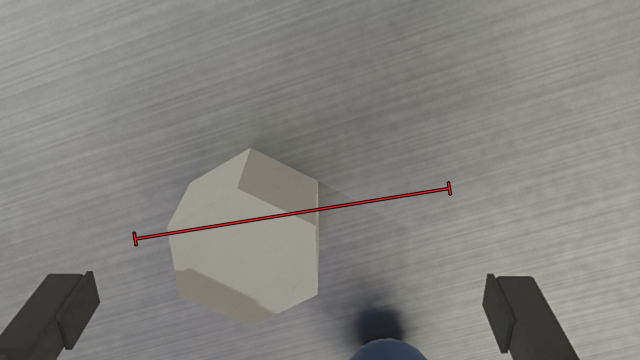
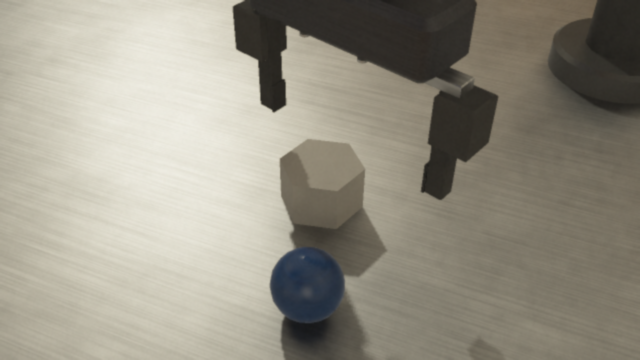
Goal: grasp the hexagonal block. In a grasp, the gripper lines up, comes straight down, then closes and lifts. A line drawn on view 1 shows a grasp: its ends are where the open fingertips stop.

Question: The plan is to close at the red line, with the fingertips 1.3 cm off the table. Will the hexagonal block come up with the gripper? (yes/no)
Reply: yes

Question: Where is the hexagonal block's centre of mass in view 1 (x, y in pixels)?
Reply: [251, 235]
